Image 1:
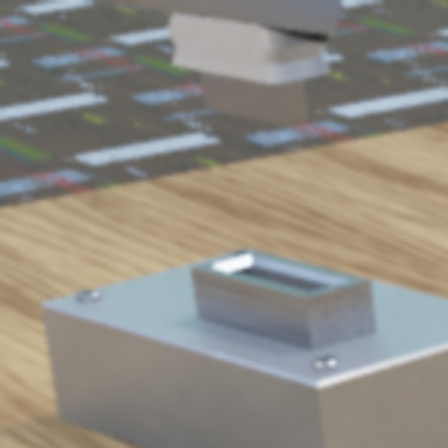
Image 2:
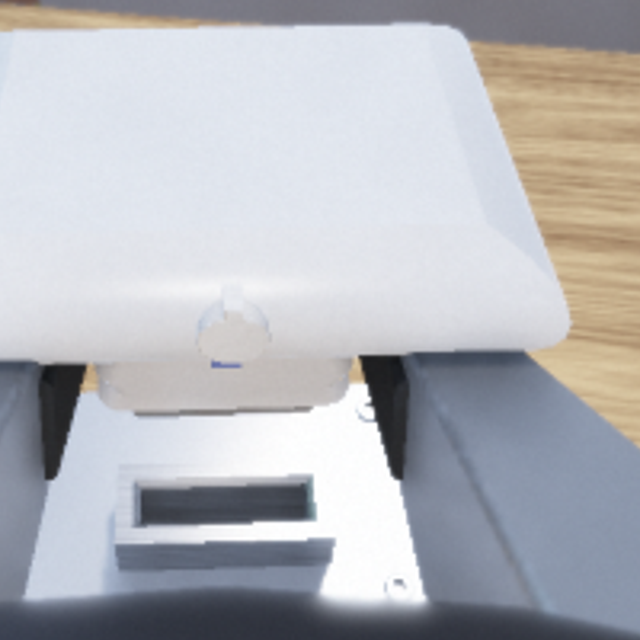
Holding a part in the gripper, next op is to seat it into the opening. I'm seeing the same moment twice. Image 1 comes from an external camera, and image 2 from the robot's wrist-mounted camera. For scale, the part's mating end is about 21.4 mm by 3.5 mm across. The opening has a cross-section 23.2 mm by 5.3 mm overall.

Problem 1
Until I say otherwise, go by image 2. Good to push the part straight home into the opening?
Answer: Yes. It's lined up and straight, so slide it straight in.
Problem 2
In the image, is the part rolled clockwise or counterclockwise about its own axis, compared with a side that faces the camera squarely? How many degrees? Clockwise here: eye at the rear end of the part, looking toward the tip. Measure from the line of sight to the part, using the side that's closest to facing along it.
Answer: 2.3 degrees counterclockwise
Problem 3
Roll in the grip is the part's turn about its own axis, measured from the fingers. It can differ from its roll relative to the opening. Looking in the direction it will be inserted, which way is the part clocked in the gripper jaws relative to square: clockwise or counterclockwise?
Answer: Counterclockwise
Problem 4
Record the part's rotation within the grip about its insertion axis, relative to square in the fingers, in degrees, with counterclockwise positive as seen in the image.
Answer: +2.0°
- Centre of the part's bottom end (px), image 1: (256, 115)
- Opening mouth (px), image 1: (279, 273)
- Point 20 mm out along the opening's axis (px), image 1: (263, 141)
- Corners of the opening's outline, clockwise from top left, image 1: (220, 265), (249, 258), (340, 281), (310, 289)
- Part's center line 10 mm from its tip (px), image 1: (247, 47)
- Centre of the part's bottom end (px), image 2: (223, 403)
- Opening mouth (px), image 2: (224, 500)
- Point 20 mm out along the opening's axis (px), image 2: (225, 418)
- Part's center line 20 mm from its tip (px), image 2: (223, 295)
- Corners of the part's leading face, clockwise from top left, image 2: (138, 394), (305, 390), (308, 413), (138, 417)
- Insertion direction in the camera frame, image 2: [-0.01, 0.72, 0.69]
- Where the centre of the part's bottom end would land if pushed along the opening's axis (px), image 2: (222, 503)
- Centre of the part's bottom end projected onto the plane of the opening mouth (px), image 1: (276, 273)
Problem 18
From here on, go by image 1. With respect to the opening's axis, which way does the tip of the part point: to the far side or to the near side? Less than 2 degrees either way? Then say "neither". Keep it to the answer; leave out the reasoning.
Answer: neither
